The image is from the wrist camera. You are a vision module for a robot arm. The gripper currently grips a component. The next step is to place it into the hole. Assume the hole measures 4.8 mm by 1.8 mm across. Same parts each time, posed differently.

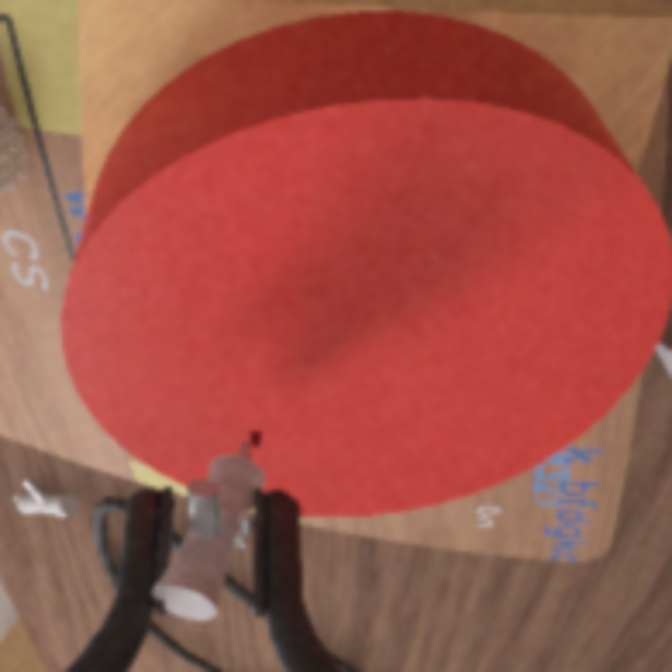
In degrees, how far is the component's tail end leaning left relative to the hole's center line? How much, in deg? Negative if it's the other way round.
15

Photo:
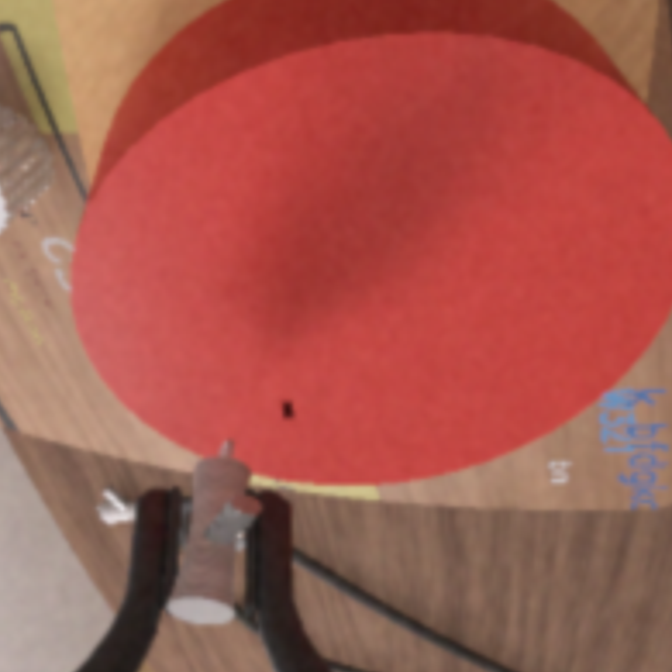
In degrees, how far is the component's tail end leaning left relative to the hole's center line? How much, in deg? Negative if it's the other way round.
5

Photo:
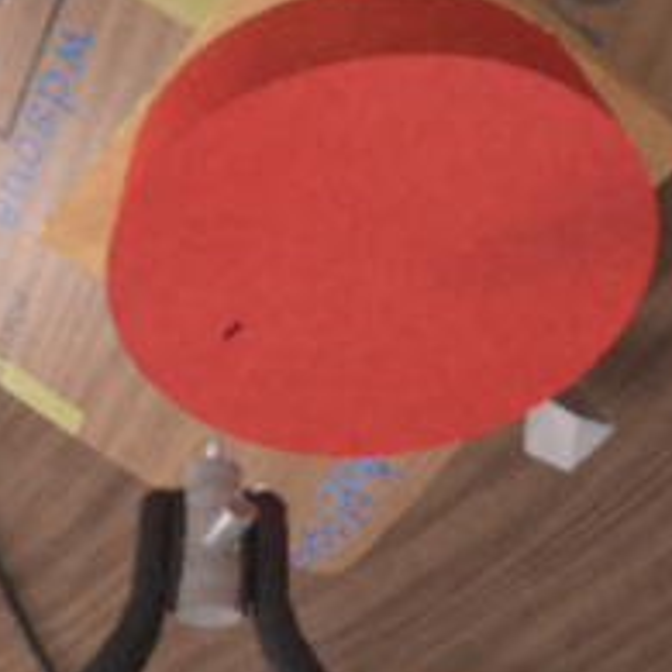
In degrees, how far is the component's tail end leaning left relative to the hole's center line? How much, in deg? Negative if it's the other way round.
0

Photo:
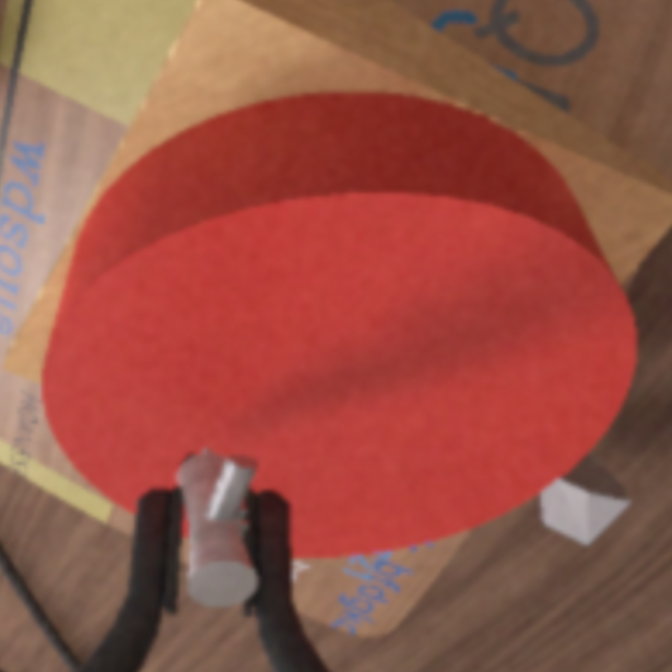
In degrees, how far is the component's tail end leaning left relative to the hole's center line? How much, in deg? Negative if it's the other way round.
-6
